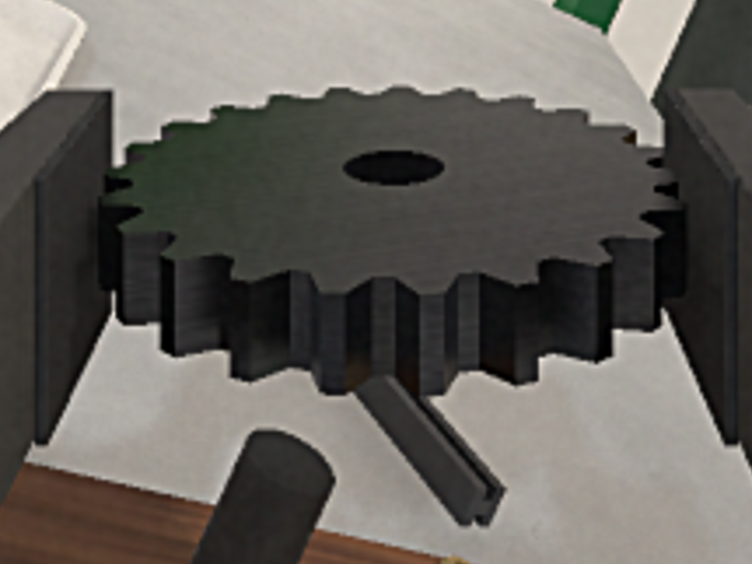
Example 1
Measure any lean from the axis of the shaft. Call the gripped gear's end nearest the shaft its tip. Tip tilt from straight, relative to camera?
6° away from the camera.

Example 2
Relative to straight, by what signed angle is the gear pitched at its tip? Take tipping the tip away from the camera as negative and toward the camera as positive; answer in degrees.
-6°

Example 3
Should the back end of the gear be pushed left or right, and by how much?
Right, 24°
